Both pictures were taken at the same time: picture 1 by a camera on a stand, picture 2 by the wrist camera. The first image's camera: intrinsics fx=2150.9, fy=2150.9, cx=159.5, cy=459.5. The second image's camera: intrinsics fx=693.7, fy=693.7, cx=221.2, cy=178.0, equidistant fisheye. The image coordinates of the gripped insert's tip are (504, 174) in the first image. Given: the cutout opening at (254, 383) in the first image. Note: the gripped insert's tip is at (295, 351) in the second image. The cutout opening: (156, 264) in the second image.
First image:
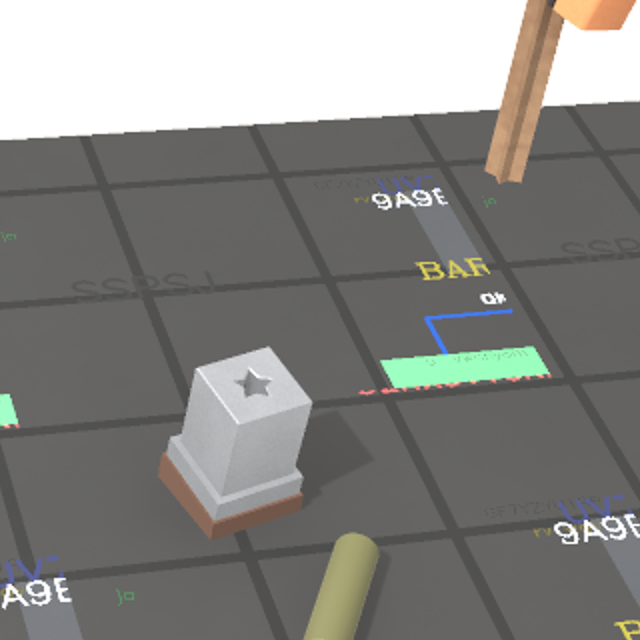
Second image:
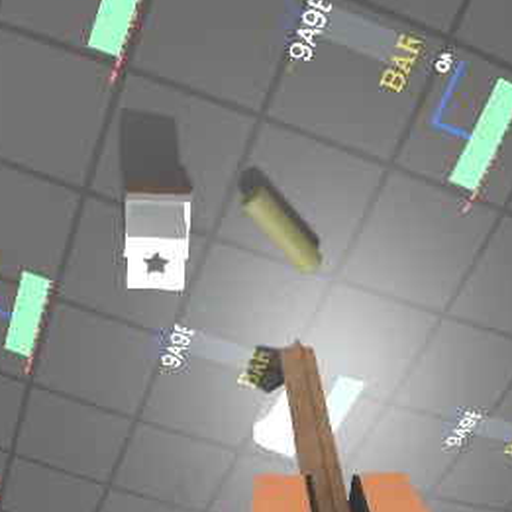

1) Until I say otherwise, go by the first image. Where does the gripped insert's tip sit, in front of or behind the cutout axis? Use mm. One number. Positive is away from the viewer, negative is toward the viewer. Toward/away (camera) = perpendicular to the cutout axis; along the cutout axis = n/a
-6.0
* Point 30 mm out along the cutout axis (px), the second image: (155, 310)
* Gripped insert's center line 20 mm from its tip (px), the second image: (306, 409)
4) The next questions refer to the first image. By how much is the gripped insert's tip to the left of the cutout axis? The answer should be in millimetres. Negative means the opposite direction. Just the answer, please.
-42.5
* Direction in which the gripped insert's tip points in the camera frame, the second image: [-0.04, -0.43, 0.90]
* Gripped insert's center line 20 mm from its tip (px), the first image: (523, 99)
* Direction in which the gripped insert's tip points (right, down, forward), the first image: [-0.09, 0.69, 0.72]
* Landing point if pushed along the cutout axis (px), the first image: (414, 446)
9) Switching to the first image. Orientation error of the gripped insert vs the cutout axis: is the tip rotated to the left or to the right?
Right
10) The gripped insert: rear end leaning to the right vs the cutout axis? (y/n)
No
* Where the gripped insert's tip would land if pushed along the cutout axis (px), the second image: (254, 201)
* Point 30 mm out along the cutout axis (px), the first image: (275, 295)
